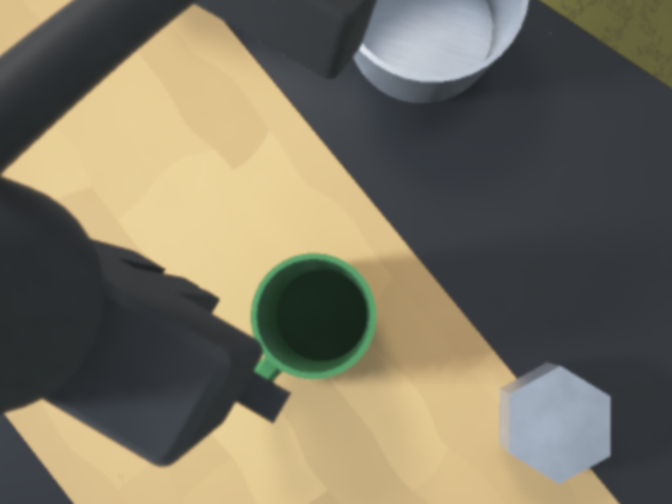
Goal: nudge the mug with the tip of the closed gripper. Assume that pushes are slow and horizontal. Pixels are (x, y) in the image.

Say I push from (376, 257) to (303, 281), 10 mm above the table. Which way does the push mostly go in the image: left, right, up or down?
left

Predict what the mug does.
It slides, and turns counterclockwise by about 35° (seen from above).
